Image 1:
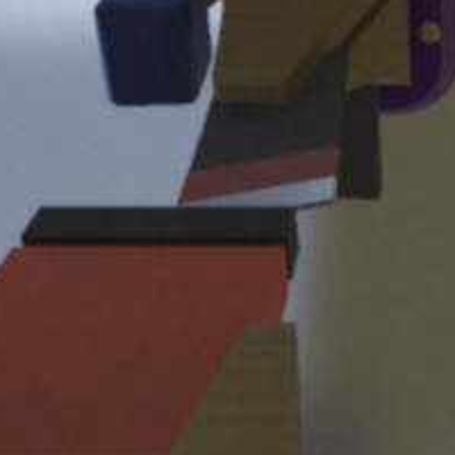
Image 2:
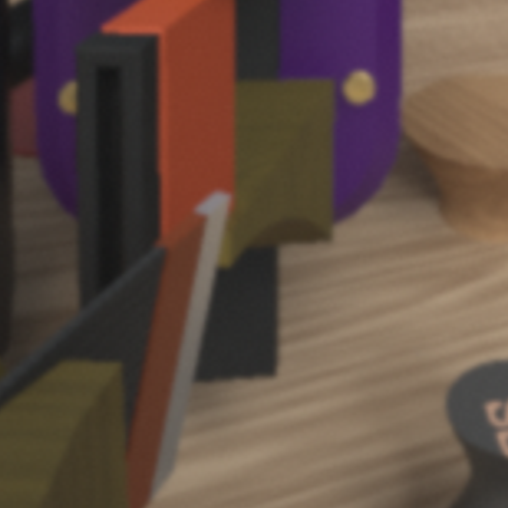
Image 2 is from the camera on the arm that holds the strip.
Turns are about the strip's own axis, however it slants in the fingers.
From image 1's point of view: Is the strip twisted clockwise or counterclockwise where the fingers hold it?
counterclockwise

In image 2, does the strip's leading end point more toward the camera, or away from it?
away
